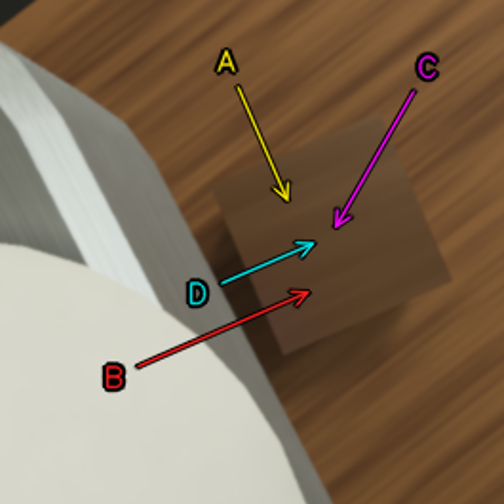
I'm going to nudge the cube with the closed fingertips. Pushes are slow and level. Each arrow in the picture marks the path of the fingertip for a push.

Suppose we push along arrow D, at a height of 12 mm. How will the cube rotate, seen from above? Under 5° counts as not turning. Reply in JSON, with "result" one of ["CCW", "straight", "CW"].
{"result": "straight"}
